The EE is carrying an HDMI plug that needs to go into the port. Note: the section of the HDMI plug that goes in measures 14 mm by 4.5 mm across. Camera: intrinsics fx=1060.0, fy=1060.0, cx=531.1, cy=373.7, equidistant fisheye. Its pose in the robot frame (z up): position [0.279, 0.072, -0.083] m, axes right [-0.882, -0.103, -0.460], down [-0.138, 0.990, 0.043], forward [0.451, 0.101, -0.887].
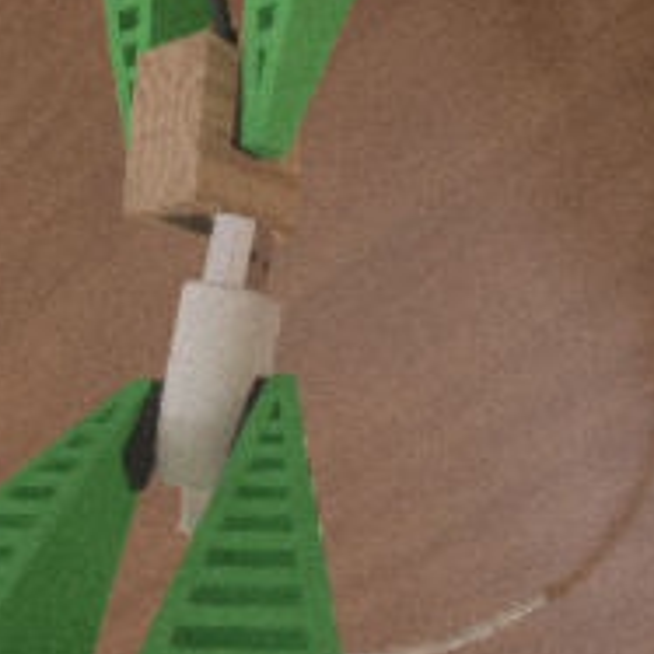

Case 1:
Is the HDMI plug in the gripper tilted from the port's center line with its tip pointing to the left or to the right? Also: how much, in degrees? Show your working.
Tip at [249, 225]
30 mm back along its center line: [205, 459]
If it were straight, that would be at [243, 462]
The difference has a component of 37.7 px to the left
At about 8.01 px/mm, that's 37.7 / 8.01 = 4.7 mm
Its tail end leans asin(4.7 / 30) = 9° that way, so its tip points to the right
Answer: right, 9°
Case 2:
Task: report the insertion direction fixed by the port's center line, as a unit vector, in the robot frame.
[0.23, -0.96, -0.18]
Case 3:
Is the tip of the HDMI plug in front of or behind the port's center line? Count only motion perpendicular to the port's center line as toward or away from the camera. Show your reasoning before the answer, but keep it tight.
Tip at [249, 225], port at [211, 228]
Gap along the axis ≈ 2.0 mm
Pushed straight in, it lands at [250, 210]
Its miss has a component of 19.7 px toward the viewer
Scale that way ≈ 2.32 px/mm
Offset = 19.7 / 2.32 = 8.5 mm
Answer: in front
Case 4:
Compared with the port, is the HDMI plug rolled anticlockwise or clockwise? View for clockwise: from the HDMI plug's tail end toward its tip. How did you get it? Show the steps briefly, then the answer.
Across its tip, its midline runs from [233, 223] to [266, 227]
Matched to the port, that would run from [236, 224] to [263, 226]
So it's rolled about 23° clockwise
Answer: clockwise
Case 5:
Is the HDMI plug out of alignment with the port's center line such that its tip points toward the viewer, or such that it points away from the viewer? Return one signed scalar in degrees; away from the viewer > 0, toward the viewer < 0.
-7
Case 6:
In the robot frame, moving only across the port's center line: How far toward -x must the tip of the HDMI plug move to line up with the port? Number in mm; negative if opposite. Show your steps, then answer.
Move to the right ≈ -5.0 mm, along [-0.72, -0.05, -0.69]
Move away from the viewer ≈ 8.5 mm, along [0.65, 0.29, -0.70]
x: -5.0 × -0.72 + 8.5 × 0.65 = 9.1 mm
Answer: -9.1
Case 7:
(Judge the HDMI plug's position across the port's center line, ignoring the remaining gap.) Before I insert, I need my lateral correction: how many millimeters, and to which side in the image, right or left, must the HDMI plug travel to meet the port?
5.0 mm, left
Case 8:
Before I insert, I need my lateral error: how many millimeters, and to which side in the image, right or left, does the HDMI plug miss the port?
5.0 mm, right
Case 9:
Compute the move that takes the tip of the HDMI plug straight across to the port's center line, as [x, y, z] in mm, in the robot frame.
[9.2, 2.7, -2.5]
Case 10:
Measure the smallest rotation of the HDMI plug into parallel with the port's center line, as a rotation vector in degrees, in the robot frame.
[-1, -2, 11]
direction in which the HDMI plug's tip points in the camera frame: [0.16, -0.98, 0.09]
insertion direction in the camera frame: [-0.02, -0.99, 0.16]
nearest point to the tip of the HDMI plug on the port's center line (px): [210, 242]
